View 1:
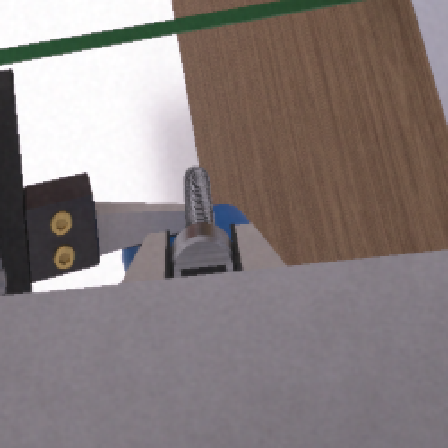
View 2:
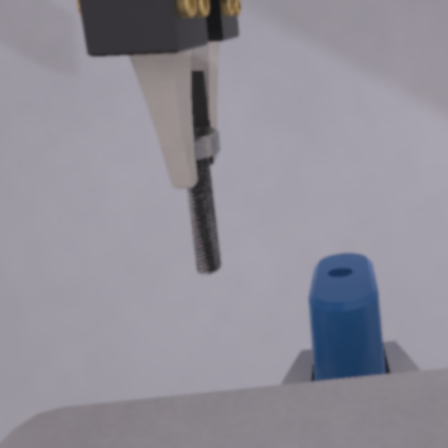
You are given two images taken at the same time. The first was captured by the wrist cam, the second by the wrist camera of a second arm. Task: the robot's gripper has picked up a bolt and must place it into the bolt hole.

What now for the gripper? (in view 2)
Tilt the bolt's back end 15° away from the camera, pivoting on its tip. Shift the bolt 32.6 mm right and 0.8 mm away from the camera. Then slide it straight in.
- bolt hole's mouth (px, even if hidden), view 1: (227, 303)
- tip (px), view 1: (196, 178)
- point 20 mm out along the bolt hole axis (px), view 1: (259, 360)
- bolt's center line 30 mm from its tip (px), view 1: (202, 255)
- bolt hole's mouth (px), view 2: (340, 272)
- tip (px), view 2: (209, 268)
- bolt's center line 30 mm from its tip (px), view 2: (195, 152)
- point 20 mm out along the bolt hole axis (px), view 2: (334, 195)
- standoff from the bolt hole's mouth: 5.9 mm
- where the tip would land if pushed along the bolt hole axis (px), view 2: (211, 292)
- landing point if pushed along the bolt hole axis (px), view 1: (189, 168)
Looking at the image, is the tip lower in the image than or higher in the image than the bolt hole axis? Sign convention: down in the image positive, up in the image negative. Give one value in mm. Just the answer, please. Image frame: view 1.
-31.2
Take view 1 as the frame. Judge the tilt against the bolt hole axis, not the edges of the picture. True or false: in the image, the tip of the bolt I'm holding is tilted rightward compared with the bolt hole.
True
